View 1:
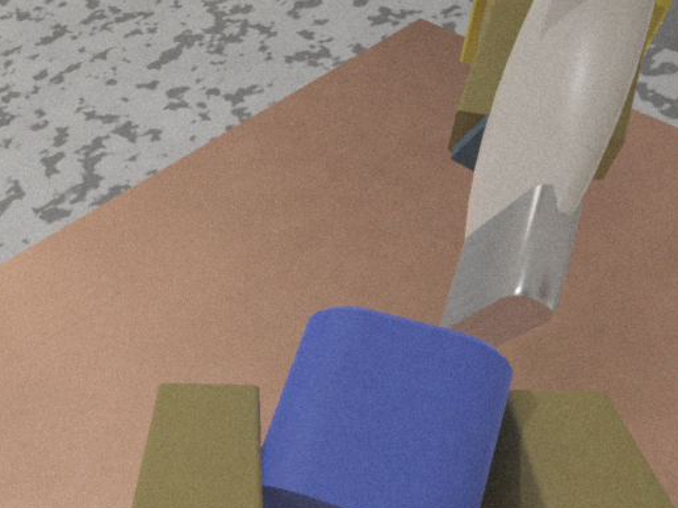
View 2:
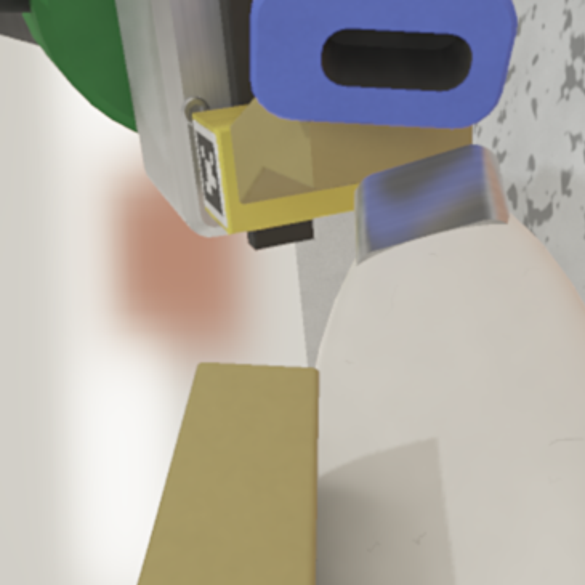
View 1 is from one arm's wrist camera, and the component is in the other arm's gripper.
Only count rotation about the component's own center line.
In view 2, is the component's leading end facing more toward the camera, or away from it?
away
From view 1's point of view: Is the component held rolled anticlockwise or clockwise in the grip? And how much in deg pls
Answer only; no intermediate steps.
clockwise, 24 degrees
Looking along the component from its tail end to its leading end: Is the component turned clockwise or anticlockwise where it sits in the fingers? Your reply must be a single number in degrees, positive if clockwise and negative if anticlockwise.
-24
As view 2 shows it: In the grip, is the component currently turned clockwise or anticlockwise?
anticlockwise
